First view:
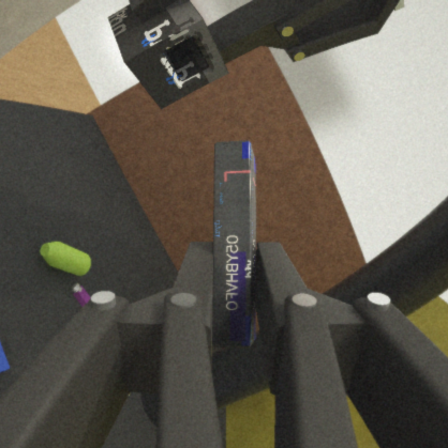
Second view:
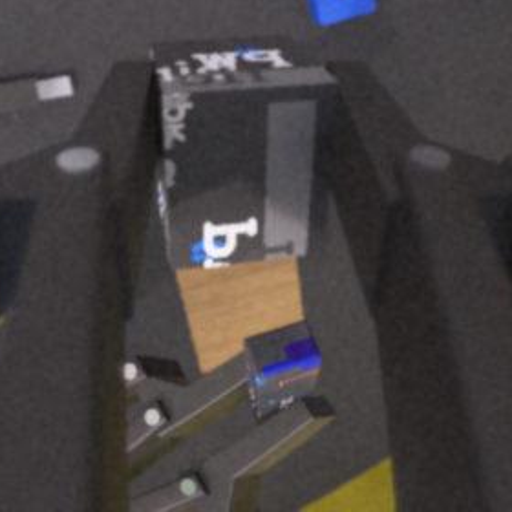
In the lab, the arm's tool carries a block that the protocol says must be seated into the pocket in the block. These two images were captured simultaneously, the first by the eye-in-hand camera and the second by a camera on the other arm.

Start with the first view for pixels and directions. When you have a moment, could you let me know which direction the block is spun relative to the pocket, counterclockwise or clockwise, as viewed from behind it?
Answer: Clockwise
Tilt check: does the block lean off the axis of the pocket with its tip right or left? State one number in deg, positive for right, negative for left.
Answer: +25
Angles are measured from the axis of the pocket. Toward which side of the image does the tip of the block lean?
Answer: Right
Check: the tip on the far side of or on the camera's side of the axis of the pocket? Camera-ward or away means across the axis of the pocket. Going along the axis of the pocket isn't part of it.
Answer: Far side
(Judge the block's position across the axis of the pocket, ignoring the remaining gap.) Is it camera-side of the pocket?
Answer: No.
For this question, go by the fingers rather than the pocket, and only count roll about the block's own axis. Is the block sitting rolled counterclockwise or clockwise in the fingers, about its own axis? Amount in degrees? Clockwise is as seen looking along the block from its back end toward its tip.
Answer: 11° counterclockwise
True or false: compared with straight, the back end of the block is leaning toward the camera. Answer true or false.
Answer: false
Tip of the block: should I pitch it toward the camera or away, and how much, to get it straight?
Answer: Away, 10°
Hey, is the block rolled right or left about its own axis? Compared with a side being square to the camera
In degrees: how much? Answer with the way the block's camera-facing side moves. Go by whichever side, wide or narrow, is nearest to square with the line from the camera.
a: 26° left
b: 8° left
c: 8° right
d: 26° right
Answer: b
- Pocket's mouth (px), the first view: (188,62)
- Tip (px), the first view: (235,150)
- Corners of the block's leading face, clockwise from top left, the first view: (216,142), (248,140), (253,157), (225,158)
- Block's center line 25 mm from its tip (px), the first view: (236,236)
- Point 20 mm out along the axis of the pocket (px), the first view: (210,102)
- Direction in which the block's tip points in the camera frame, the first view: [0.01, -1.00, 0.09]
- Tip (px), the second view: (281,347)
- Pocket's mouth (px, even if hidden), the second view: (235,230)
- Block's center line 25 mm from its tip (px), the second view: (280,380)
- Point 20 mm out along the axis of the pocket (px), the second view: (234,314)
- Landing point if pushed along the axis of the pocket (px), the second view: (291,223)
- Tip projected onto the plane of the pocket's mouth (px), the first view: (199,82)
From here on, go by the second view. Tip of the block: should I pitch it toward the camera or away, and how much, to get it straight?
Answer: Away, 26°
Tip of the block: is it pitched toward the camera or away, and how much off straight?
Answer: Toward, 26°
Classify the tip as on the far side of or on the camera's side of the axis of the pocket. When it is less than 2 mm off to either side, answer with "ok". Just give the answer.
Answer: Far side
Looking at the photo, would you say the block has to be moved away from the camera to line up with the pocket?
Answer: No
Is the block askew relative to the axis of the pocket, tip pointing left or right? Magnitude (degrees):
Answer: 2° left
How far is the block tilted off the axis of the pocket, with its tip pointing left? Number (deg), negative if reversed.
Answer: +2
